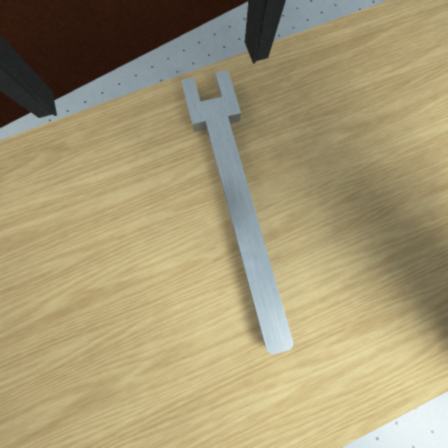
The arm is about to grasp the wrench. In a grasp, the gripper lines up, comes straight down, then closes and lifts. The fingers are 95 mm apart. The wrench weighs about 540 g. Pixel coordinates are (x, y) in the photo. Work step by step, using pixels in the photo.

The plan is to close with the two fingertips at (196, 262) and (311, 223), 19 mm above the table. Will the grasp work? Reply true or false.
Way in: clear.
Between the pads: nothing. They close 7 mm short of it.
Answer: false
